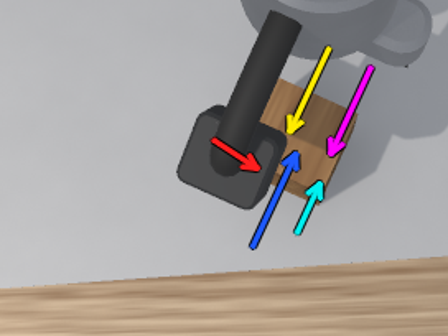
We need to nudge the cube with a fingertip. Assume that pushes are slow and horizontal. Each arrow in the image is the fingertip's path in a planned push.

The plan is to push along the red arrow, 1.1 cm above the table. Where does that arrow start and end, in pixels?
From (213, 140) to (257, 168)

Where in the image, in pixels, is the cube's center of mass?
(298, 143)

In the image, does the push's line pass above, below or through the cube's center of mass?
Below it

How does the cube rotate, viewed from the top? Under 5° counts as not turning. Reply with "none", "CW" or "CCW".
CCW
